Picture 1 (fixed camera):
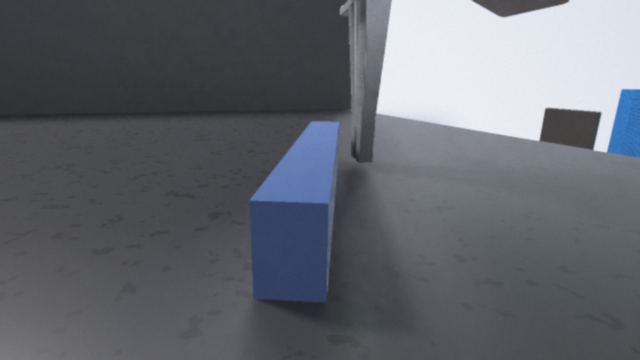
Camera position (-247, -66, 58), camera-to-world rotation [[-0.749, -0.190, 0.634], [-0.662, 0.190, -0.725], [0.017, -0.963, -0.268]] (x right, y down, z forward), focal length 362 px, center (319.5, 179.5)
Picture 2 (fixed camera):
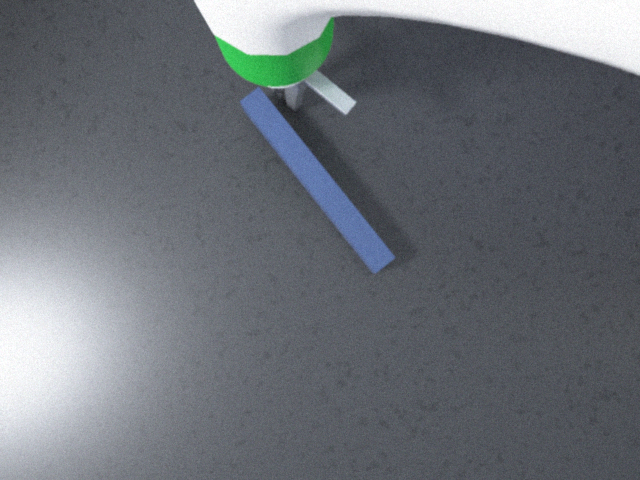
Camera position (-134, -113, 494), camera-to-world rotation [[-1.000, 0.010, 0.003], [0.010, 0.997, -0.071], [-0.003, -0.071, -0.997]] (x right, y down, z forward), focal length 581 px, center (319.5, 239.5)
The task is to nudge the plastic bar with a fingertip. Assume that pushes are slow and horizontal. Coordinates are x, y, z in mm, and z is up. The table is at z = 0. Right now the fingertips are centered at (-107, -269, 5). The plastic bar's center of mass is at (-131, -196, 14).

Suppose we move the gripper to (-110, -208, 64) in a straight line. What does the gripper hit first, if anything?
The plastic bar
